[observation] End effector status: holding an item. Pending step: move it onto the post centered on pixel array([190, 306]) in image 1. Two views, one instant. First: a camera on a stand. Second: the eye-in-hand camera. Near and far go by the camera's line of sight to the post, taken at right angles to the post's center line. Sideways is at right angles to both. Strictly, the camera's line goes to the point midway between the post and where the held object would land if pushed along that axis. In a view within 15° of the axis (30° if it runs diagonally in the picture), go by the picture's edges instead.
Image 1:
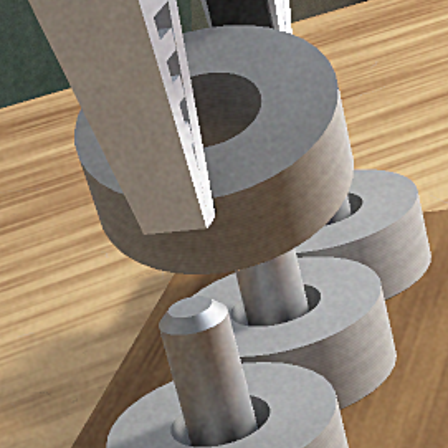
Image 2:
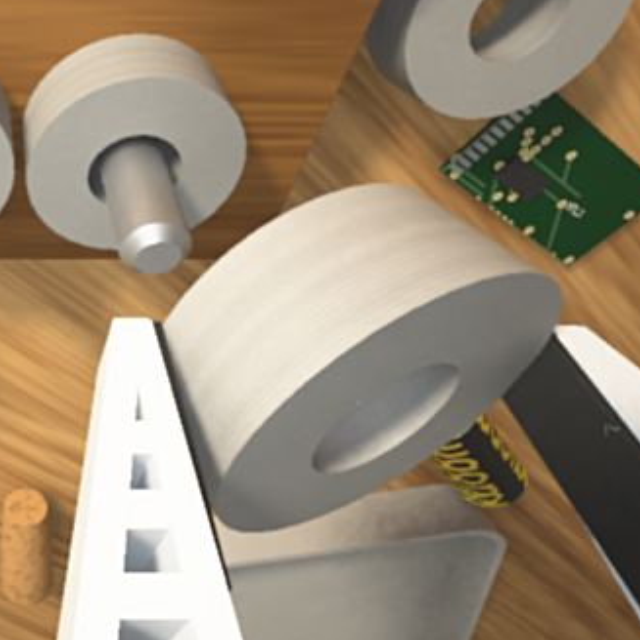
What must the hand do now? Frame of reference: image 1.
Swing the item's rear end 20° away from the camera, pivoting on its leading end. Move the item 9.4 mm left and 11.3 mm away from the camera. Then slide it straight on.
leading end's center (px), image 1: (224, 183)
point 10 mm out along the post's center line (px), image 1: (174, 248)
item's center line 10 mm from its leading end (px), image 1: (209, 131)
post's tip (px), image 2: (158, 258)
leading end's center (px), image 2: (287, 323)
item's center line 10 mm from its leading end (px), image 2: (354, 390)
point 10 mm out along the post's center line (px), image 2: (172, 309)
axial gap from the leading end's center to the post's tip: 22.6 mm
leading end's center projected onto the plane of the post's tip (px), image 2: (231, 193)
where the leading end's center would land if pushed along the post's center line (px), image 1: (258, 322)
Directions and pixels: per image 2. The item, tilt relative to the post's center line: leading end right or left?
left
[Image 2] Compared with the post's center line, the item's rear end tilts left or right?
right
